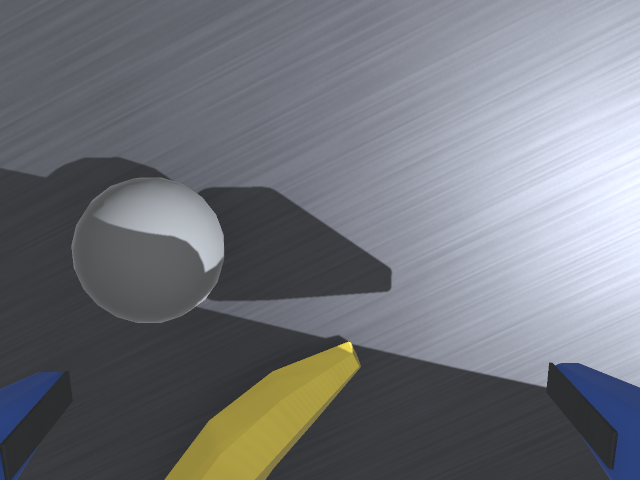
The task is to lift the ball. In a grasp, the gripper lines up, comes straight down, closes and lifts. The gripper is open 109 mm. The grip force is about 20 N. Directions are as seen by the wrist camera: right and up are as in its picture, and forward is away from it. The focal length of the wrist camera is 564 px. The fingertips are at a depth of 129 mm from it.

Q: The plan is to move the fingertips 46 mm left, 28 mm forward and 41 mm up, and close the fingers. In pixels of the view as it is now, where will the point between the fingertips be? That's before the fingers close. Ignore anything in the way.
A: (147, 207)

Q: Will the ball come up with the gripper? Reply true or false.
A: true
